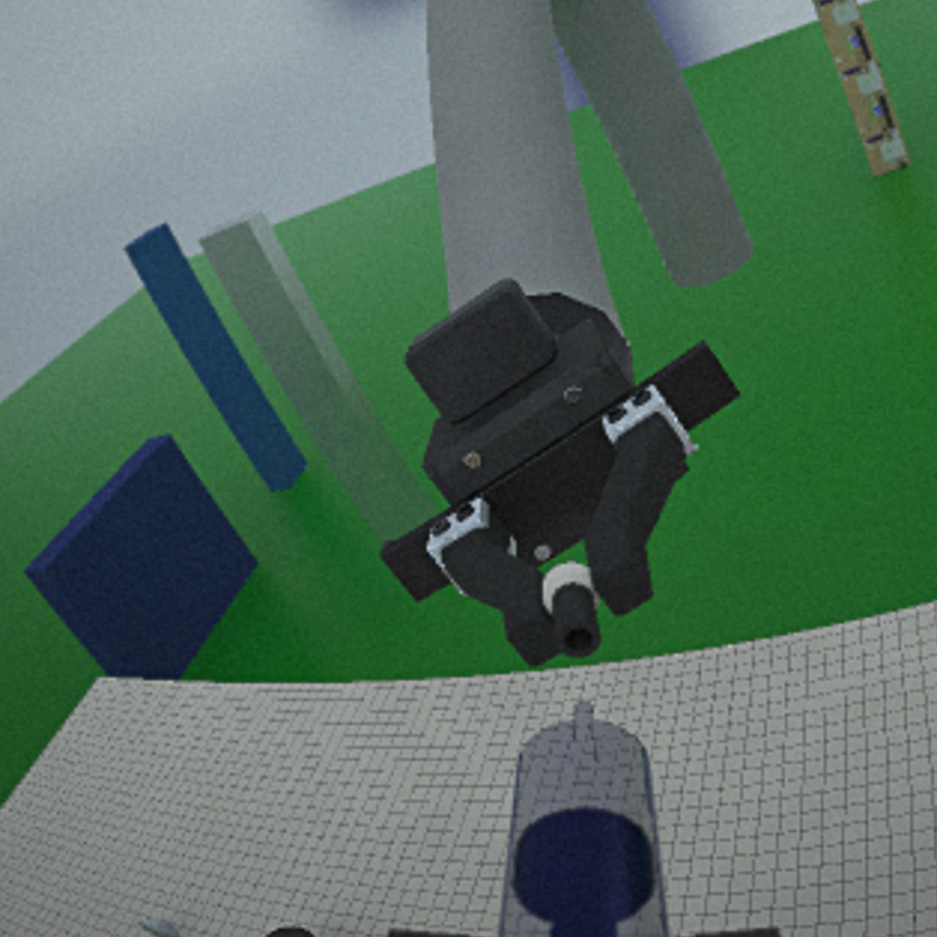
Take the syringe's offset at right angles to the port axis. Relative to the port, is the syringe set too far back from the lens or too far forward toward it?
Too far back from the lens, 3.0 mm.
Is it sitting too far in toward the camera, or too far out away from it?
Too far out away from it
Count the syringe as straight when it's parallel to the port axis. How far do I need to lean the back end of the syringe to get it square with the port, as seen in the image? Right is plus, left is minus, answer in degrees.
4°
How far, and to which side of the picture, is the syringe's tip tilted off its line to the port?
4° to the right
